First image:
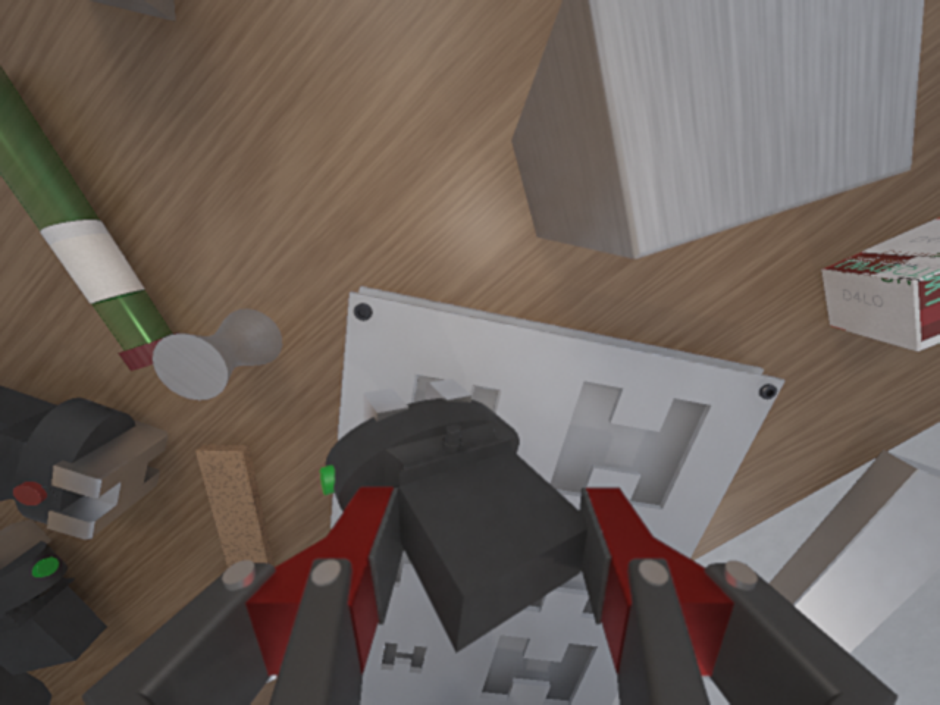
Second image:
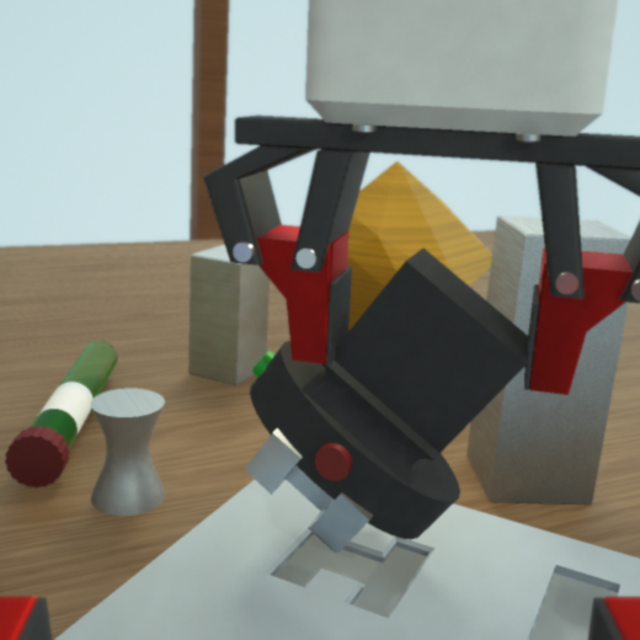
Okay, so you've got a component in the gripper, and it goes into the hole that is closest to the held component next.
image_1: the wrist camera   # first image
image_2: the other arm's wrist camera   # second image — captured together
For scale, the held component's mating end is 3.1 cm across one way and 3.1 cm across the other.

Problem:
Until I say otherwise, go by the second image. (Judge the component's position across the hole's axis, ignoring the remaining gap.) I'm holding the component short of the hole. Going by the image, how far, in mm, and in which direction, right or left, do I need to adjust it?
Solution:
12.1 mm, right
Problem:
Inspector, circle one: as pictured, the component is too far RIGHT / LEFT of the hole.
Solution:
Left
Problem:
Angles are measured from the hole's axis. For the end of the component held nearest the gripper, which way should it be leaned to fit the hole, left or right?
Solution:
left
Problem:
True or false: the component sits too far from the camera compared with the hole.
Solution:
True
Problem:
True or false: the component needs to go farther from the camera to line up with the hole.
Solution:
False
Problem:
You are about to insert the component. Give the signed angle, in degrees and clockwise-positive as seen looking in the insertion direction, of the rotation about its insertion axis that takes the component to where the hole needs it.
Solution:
+5.2°
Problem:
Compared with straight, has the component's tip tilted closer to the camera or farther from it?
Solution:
Farther from the camera.
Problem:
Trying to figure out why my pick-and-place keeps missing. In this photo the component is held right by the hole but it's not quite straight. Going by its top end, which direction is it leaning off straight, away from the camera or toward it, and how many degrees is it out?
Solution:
Toward the camera, 12.1°
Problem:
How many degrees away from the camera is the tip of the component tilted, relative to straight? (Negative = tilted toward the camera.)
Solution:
12.1°
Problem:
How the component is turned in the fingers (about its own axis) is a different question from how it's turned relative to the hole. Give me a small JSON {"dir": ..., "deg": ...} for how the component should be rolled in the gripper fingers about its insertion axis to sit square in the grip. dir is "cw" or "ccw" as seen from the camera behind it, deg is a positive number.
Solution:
{"dir": "ccw", "deg": 8.5}
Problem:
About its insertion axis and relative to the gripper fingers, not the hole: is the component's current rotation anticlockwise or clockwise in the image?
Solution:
clockwise
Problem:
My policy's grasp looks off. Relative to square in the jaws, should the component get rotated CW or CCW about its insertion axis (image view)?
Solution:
CCW
